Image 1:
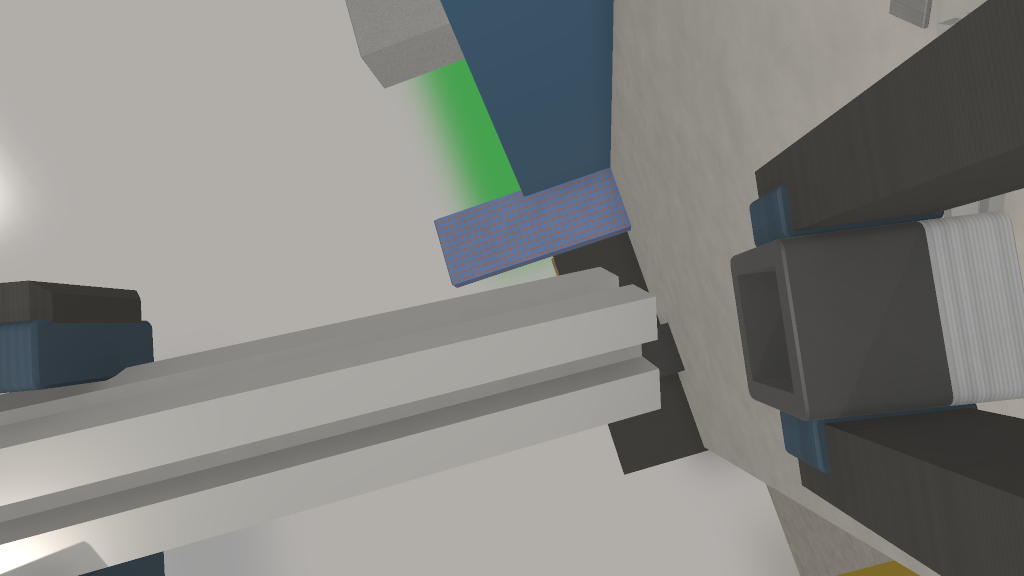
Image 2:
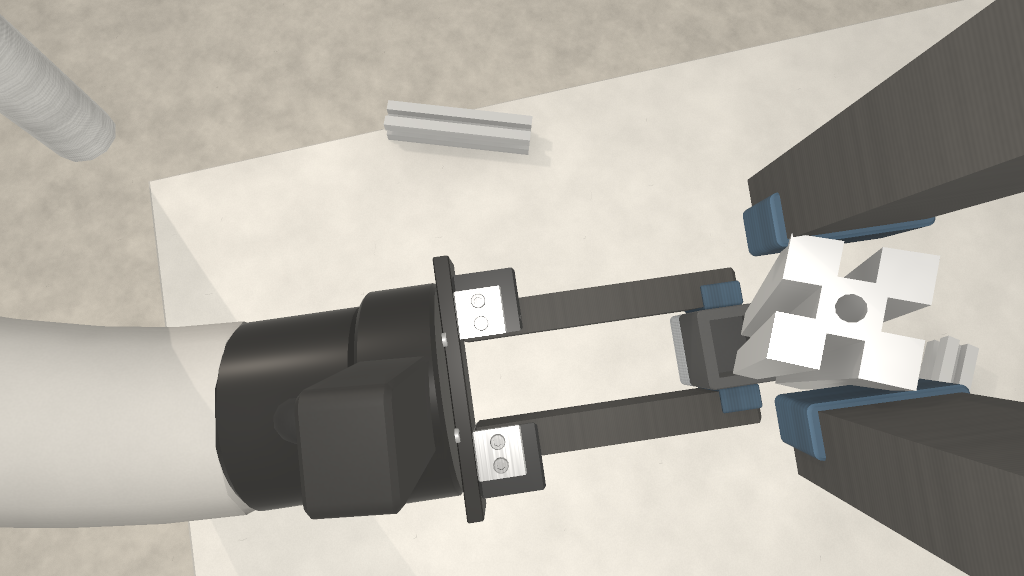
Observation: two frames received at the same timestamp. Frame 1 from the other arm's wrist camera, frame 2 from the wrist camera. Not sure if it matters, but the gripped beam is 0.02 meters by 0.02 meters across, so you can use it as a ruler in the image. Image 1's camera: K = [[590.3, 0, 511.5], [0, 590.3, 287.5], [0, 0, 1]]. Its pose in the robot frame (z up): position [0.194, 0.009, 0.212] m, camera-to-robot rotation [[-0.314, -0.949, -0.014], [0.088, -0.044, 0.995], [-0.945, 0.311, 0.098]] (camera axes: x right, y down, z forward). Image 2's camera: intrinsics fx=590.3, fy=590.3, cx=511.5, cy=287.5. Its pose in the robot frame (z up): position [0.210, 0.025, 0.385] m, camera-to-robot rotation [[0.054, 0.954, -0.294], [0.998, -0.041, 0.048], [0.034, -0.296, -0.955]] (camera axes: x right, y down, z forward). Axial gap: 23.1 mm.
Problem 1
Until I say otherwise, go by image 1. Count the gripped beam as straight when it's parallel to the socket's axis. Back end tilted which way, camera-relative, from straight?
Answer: Toward the camera.
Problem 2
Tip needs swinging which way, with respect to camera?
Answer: Toward the camera.
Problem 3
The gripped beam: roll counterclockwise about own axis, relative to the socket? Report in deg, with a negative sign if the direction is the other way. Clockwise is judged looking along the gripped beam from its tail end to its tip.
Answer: -22.1
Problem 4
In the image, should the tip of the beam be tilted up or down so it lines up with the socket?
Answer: down
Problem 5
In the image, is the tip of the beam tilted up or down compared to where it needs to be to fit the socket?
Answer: up
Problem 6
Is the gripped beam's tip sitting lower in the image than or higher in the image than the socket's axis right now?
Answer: Higher
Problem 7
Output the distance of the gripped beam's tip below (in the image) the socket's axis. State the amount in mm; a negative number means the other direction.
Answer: -1.8
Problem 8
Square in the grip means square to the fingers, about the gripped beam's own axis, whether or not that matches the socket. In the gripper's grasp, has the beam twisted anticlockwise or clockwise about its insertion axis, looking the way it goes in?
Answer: Clockwise
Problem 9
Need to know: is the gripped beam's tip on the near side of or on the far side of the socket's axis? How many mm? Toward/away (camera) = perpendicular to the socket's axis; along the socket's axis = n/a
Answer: Near side, 0.6 mm
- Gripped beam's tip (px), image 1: [628, 333]
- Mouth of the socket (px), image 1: [762, 328]
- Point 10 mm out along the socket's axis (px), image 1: [704, 335]
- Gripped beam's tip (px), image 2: [772, 350]
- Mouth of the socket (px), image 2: [742, 344]
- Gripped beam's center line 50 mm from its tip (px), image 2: [796, 337]
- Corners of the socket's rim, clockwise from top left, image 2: [709, 320], [764, 312], [775, 369], [719, 377]
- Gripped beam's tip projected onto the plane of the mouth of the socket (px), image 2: [741, 350]
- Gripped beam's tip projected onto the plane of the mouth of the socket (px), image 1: [762, 317]
